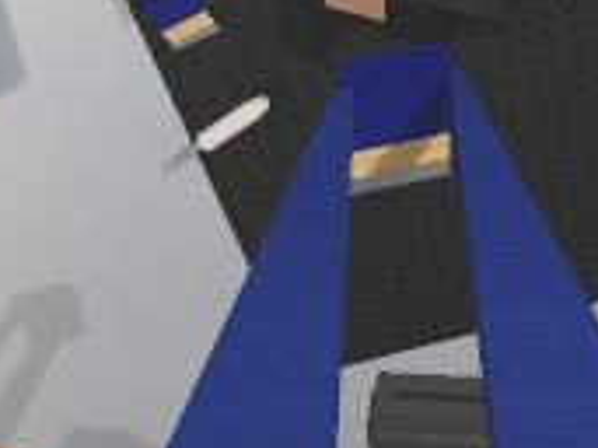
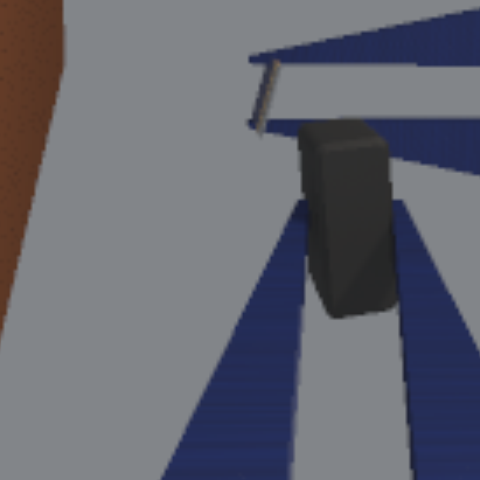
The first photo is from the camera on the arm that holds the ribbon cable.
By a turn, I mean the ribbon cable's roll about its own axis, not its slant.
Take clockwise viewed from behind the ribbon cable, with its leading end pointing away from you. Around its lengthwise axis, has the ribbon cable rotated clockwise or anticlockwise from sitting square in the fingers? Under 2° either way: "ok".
Anticlockwise

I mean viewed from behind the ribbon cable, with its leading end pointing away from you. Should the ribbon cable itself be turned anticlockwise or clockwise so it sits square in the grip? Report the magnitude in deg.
Clockwise, 14°

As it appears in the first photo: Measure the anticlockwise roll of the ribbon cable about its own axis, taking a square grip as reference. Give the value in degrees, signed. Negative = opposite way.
14
